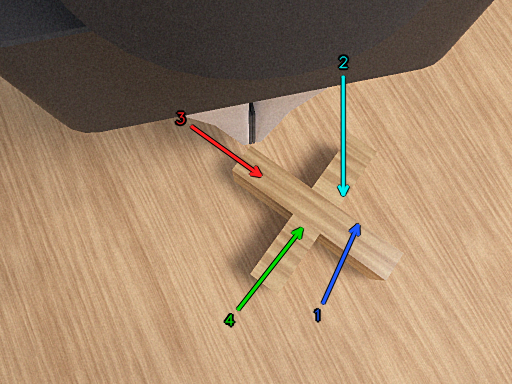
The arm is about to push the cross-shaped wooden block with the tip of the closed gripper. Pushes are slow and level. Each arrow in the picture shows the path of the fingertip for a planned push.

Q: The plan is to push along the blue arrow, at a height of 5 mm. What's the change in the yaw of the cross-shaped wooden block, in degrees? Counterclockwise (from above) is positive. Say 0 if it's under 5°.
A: 32
